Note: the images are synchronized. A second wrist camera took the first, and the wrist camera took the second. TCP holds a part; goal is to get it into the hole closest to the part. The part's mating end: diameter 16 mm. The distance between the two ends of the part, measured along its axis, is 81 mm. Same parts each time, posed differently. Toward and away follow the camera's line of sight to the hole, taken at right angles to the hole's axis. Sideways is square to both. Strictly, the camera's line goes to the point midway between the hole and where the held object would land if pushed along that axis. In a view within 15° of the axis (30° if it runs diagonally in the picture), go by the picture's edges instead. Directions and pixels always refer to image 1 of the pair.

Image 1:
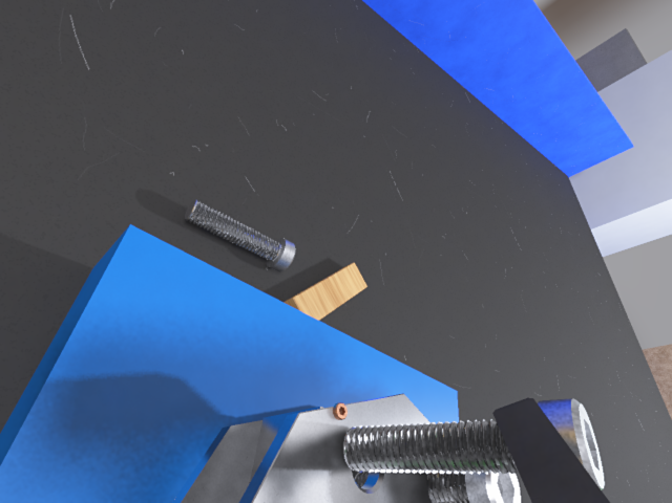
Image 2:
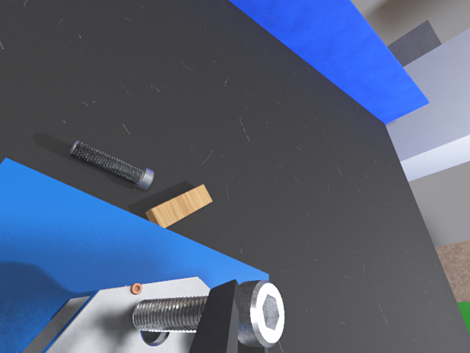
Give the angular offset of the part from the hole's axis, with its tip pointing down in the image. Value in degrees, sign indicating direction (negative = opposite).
-3
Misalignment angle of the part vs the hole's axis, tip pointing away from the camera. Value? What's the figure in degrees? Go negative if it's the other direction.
-11
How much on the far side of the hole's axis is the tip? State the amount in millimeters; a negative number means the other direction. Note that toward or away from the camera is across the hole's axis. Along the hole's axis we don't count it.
-8.6
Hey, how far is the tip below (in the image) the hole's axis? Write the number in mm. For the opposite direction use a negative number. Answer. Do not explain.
-6.3

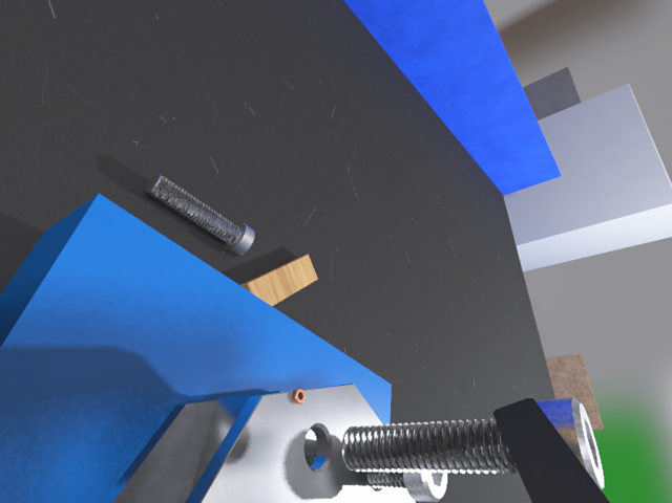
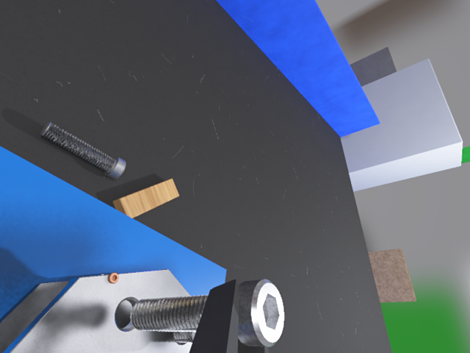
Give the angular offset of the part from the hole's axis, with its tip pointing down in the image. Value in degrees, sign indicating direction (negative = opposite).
0
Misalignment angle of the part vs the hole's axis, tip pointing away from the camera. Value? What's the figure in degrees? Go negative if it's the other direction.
-1
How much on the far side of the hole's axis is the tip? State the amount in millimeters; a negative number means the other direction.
-6.9
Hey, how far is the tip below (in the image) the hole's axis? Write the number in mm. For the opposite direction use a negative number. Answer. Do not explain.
0.5
